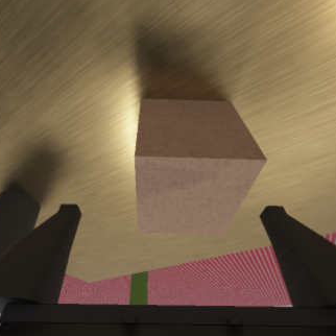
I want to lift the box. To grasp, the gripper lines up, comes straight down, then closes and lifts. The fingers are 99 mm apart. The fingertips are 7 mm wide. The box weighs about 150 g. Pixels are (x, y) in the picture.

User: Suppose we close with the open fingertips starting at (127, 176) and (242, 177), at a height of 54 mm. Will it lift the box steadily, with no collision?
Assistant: Yes
